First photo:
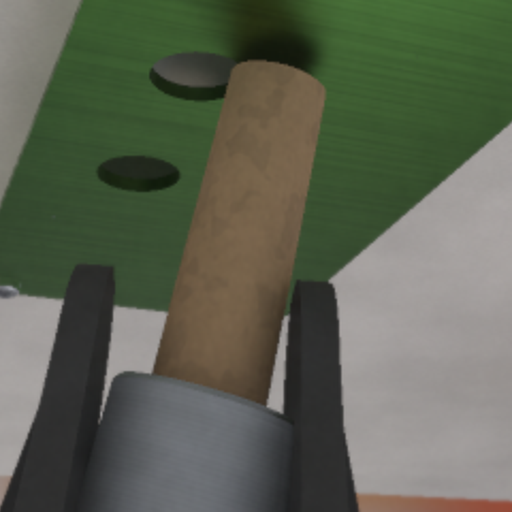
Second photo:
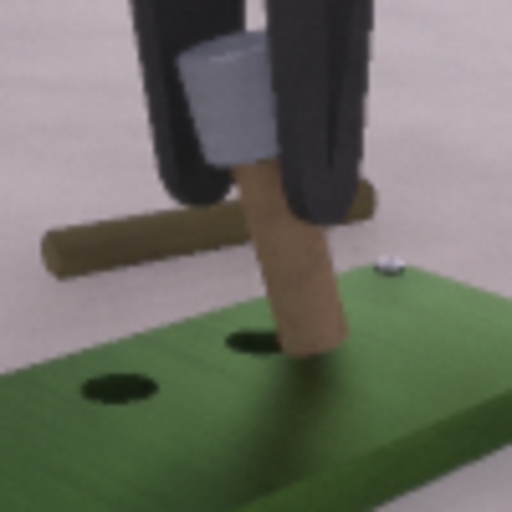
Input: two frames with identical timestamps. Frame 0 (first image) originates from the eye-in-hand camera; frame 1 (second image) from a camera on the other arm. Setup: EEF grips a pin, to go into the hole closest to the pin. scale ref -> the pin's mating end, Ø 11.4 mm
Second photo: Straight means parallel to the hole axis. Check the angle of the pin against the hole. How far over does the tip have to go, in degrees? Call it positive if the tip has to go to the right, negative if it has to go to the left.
-14°
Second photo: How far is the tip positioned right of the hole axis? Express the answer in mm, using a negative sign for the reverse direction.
9.2
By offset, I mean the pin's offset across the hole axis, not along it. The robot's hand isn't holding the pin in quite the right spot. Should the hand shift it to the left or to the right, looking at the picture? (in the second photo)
It should shift it to the left.
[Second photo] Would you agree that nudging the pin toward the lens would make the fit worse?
Yes
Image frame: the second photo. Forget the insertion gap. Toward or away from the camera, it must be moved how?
Away from the camera
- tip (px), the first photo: [278, 83]
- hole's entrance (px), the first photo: [198, 77]
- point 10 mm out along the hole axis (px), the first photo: [192, 160]
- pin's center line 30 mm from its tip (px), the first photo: [210, 381]
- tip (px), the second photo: [315, 340]
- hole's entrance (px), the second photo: [259, 341]
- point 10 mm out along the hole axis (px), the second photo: [258, 283]
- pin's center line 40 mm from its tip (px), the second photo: [249, 88]
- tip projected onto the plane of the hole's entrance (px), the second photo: [315, 349]
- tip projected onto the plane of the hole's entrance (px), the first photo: [278, 71]
